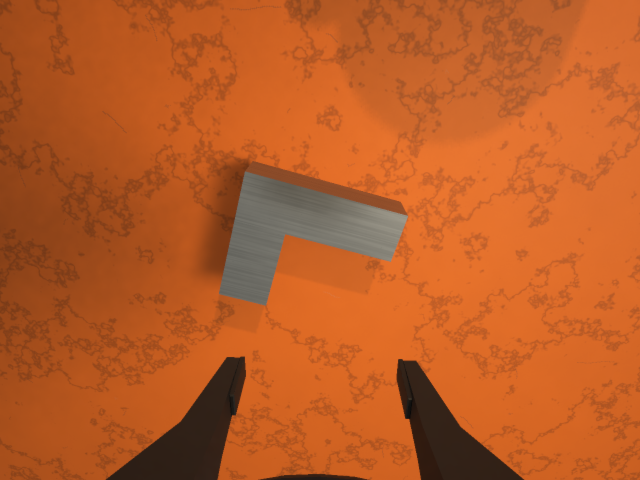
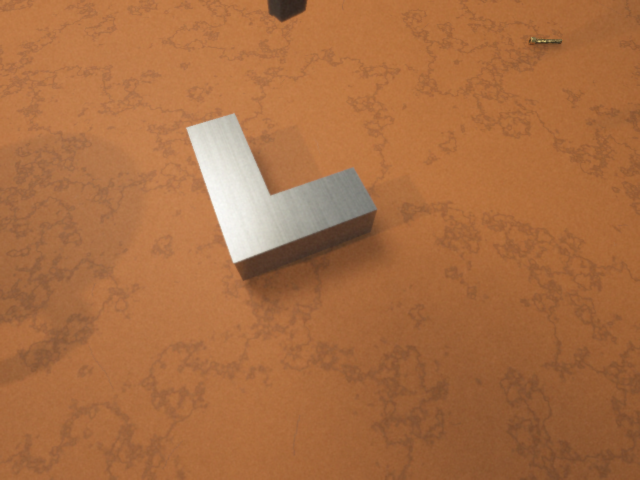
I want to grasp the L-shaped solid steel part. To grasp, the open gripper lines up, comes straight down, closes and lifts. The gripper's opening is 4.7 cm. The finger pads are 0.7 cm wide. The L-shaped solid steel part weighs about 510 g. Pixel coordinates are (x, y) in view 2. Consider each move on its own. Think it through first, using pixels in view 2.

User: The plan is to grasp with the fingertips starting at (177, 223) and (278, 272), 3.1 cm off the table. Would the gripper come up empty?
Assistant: Way in: clear.
Between the pads: nothing. They close 0.8 cm short of it.
Answer: Yes.

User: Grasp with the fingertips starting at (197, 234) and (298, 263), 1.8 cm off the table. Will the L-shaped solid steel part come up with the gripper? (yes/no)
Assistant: Way in: clear.
The fingers overlap it by 0.5 cm from their tips.
They meet a corner or a slope.
That's too steep for friction to hold.
Answer: no

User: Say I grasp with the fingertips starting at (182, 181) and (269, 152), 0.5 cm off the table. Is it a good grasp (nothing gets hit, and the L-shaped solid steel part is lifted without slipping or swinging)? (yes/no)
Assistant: Way in: clear.
The fingers overlap it by 1.7 cm from their tips.
Width at the pads: 2.4 cm
Once gripped, the pads press on it head-on.
Weight: about 510 g
Center of mass: (267, 200), 3.4 cm horizontally from the middle of where it's gripped
The pads can hold that.
Answer: yes
